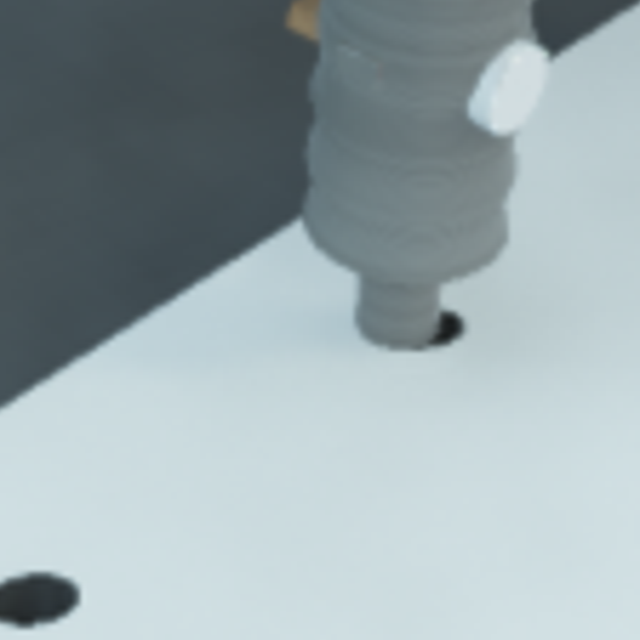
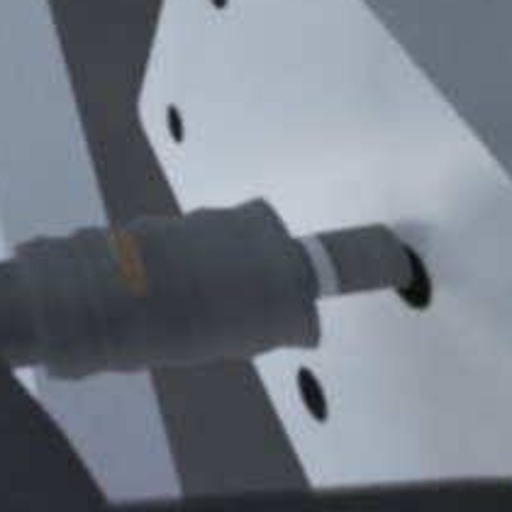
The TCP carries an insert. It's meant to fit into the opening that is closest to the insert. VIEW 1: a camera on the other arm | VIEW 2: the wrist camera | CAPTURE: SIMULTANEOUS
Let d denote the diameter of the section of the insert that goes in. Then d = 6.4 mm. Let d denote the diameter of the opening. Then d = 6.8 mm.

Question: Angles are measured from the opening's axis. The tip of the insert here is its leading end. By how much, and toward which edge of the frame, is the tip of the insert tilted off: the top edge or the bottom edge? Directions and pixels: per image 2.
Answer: 3° toward the top edge
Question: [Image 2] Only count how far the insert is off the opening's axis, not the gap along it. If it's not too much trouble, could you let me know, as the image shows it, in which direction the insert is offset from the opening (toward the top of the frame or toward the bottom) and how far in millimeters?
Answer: Toward the top of the frame, 2 mm
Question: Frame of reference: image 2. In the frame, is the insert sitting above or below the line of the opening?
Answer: Above
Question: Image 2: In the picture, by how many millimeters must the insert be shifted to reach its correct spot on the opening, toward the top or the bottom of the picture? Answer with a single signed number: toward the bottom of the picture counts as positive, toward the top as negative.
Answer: +2 mm
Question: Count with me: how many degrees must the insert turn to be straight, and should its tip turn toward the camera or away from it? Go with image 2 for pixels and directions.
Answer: 11 degrees, away from the camera.
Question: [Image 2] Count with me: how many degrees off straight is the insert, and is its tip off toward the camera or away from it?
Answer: 11 degrees, toward the camera.
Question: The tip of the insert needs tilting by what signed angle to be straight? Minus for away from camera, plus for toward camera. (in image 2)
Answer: -11°
